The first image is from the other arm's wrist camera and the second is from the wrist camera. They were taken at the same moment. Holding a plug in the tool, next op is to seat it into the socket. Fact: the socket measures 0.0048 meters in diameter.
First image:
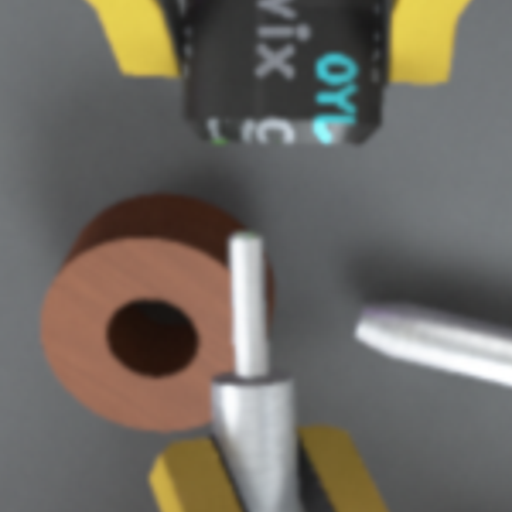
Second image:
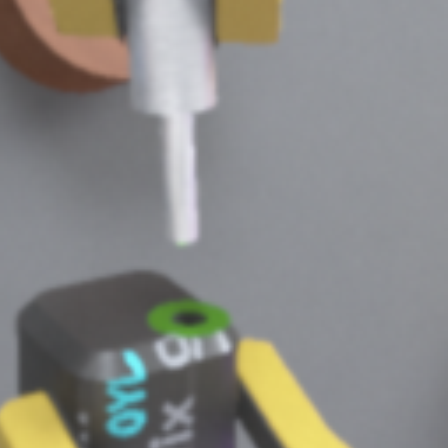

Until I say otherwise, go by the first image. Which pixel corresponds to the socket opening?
(236,140)
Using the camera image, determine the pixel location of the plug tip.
(246,233)
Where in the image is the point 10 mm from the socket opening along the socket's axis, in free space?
(234,222)
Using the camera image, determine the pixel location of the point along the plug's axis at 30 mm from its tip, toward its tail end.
(256,471)
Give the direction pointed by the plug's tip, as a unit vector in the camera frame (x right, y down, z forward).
[-0.03, -0.99, -0.12]
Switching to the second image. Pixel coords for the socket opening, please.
(189,318)
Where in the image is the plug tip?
(182,241)
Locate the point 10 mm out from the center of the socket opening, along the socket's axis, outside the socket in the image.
(190,247)
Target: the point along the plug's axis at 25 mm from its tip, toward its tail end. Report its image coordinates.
(170,46)
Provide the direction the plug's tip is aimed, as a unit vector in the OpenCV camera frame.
[0.03, 0.94, 0.33]
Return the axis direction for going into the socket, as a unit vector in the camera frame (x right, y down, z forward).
[-0.05, 0.94, 0.33]
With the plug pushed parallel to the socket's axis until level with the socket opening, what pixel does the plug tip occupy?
(180,322)
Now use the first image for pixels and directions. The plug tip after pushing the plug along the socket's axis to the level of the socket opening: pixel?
(247,141)
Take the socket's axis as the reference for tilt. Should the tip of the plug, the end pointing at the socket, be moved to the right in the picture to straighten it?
Yes
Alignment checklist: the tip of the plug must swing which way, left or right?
right
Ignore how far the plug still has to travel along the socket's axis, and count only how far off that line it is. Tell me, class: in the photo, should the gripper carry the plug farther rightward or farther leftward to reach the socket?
It should carry it farther leftward.
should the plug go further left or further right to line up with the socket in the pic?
further left
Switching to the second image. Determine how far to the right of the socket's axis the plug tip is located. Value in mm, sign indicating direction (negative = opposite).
-1.1
